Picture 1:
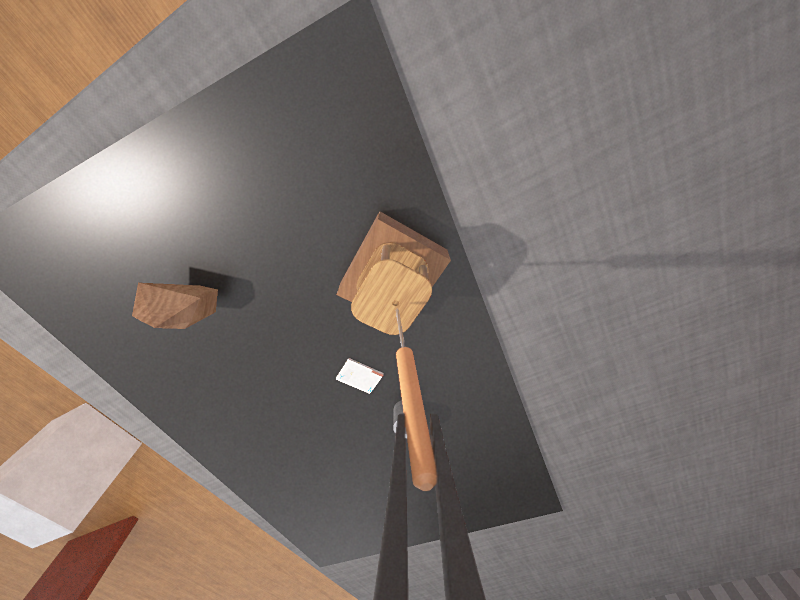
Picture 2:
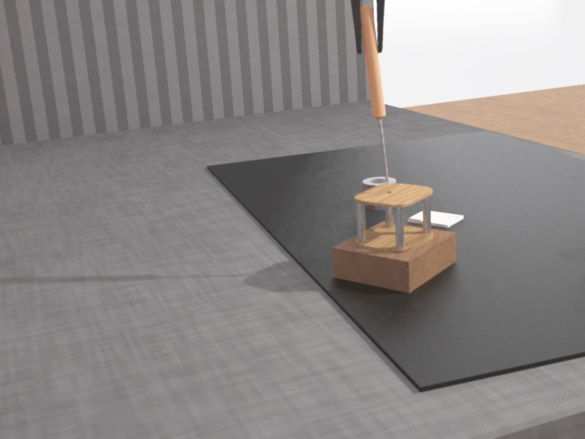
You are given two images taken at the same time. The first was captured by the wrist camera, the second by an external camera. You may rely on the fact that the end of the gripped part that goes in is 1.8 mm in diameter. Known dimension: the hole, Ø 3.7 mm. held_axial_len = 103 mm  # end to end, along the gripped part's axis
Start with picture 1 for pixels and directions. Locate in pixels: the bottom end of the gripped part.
[396, 308]

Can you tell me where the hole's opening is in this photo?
[395, 303]

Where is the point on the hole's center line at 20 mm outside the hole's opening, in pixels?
[395, 322]

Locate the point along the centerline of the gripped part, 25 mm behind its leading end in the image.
[401, 333]

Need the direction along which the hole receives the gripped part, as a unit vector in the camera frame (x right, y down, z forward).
[0.00, -0.49, 0.87]

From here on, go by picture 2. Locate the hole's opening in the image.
[388, 192]

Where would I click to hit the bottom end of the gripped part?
[387, 183]

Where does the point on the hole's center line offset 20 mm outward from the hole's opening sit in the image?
[388, 159]

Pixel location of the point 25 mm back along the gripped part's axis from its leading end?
[382, 142]

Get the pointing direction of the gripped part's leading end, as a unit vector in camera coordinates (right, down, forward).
[0.15, 0.95, 0.28]

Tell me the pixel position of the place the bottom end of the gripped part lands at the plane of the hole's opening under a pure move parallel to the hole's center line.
[387, 192]

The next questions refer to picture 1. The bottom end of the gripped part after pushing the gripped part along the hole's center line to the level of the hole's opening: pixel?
[397, 303]

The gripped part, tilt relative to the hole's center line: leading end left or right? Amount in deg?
5 deg left
